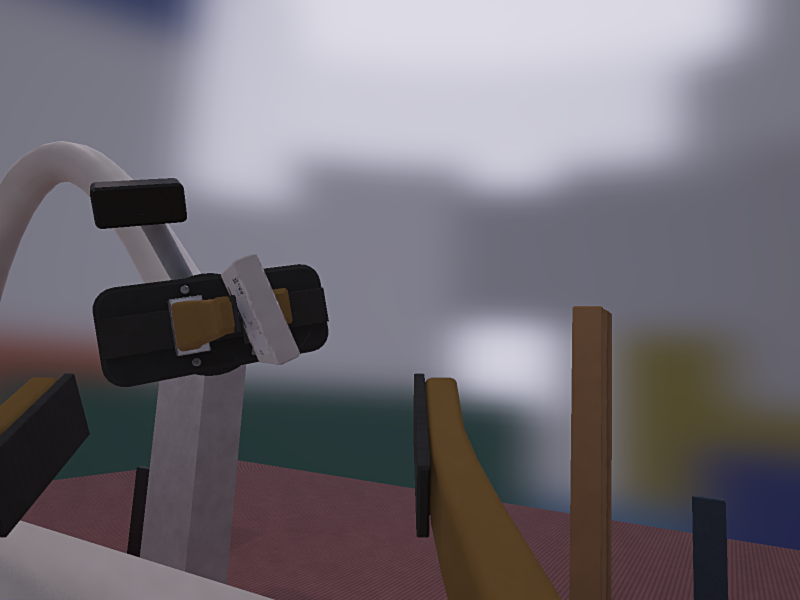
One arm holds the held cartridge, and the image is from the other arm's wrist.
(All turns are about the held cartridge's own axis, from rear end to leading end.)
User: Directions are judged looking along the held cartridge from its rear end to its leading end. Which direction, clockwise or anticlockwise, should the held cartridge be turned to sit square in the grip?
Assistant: anticlockwise
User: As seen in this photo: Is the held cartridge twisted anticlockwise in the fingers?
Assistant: yes
